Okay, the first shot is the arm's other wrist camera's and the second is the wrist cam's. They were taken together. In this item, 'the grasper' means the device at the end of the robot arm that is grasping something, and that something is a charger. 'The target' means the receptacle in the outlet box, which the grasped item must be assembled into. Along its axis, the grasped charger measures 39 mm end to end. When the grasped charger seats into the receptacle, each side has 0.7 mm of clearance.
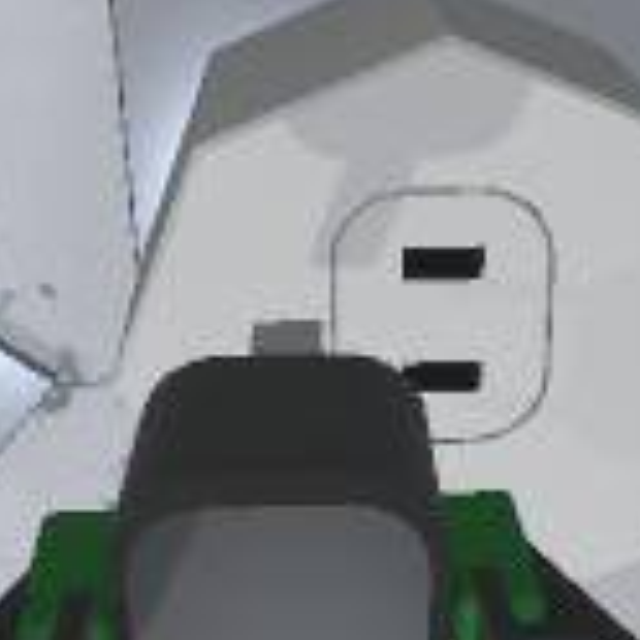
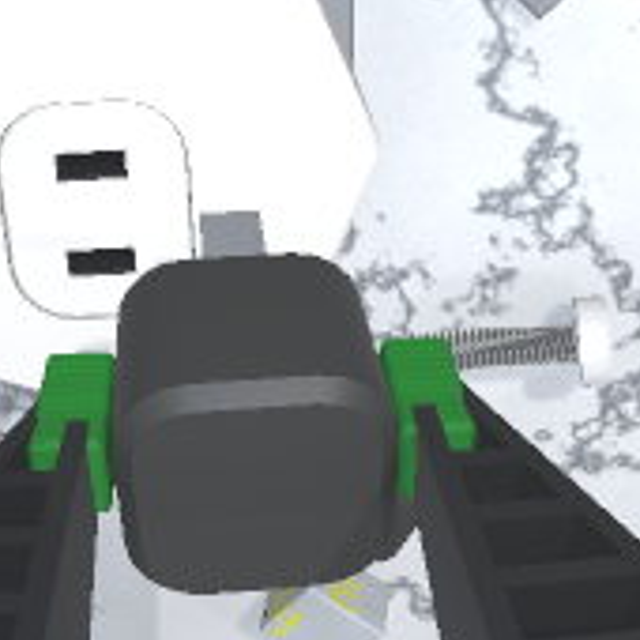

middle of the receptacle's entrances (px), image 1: (442, 321)
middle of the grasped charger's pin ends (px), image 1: (290, 390)
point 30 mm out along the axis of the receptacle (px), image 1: (482, 460)
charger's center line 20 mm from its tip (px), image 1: (286, 496)
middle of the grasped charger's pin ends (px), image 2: (231, 269)
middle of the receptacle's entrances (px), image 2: (96, 214)
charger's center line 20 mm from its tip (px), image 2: (243, 374)
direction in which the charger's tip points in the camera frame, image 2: [-0.16, -0.48, 0.86]
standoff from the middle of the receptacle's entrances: 15 mm
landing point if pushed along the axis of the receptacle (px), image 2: (228, 208)
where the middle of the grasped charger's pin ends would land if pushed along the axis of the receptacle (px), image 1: (289, 326)

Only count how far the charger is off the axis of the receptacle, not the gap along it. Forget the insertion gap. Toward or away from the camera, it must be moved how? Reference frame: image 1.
Away from the camera

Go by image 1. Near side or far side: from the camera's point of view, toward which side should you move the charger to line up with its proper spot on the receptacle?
Far side

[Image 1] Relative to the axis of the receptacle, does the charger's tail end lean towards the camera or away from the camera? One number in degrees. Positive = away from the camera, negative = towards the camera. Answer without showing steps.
-1

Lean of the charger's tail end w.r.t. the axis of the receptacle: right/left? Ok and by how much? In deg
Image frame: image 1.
1° left

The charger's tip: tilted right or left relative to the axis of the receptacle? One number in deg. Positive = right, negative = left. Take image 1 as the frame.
1

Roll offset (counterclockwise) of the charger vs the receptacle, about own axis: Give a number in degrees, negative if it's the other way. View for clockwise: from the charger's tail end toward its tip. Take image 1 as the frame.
-1

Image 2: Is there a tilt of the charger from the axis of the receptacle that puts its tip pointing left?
yes
